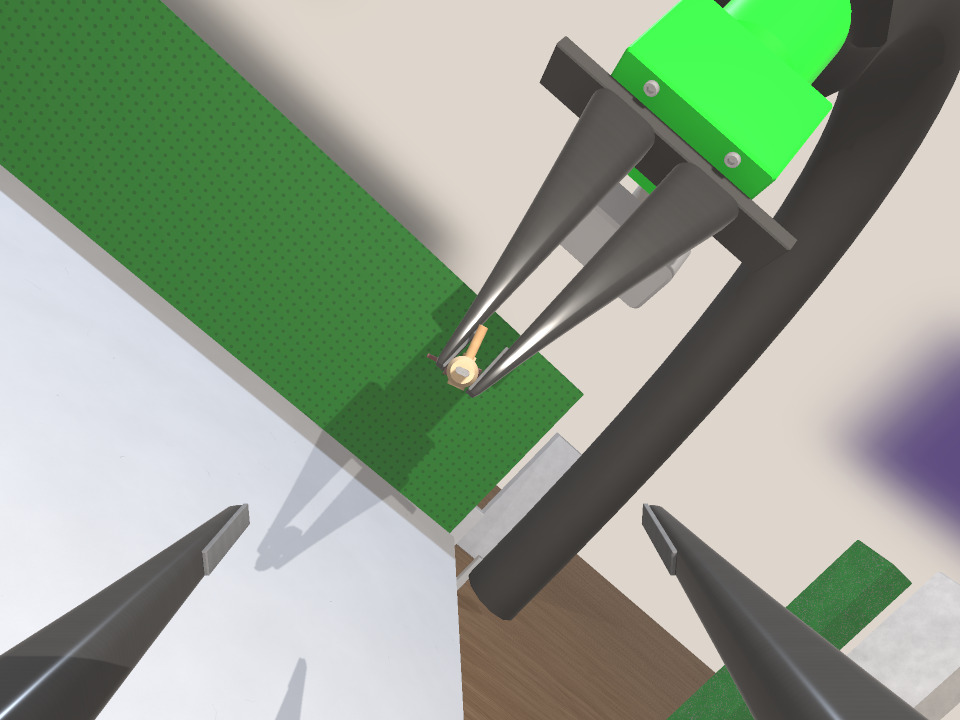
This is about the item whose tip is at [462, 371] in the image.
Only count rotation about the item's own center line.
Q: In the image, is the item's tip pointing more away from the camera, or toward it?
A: toward
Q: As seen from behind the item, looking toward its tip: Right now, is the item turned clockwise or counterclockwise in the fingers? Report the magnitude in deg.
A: clockwise, 17°
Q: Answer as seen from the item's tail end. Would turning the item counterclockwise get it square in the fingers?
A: yes
